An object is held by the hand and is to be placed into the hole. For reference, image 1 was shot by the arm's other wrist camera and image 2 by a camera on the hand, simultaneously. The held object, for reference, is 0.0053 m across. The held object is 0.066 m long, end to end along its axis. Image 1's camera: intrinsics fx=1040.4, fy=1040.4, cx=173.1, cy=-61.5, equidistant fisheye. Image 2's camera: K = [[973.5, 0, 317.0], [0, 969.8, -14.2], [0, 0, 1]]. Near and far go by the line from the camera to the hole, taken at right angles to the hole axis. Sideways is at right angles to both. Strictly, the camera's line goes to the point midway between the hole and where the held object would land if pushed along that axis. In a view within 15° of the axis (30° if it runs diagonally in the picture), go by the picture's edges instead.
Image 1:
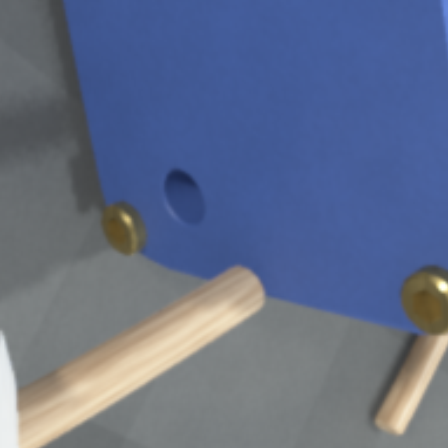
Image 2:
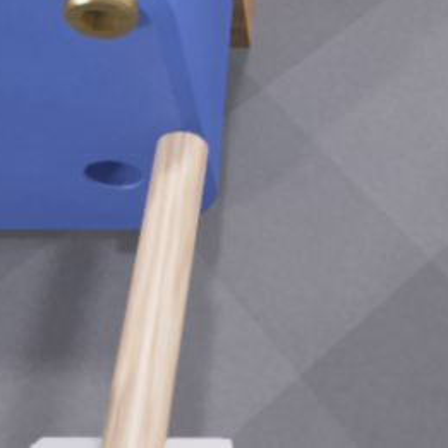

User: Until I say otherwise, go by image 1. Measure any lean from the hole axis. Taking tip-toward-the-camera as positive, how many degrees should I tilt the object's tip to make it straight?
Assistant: 5 degrees
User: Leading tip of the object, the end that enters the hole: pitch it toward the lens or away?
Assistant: Toward the lens
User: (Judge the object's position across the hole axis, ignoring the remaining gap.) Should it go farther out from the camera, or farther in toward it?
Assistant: Farther out from the camera, 3 mm.
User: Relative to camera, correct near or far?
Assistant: Far
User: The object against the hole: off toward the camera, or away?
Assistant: toward the camera
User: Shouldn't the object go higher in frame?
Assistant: Yes
